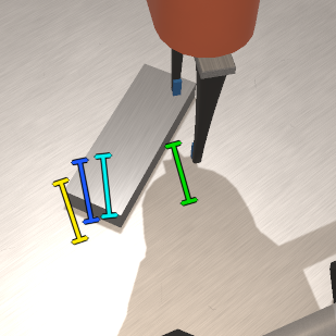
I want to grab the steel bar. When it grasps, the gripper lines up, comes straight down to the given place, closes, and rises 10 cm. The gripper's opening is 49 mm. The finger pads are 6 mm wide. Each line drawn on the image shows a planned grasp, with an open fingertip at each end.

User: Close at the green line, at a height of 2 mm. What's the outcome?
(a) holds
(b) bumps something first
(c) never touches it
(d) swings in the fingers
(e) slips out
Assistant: b
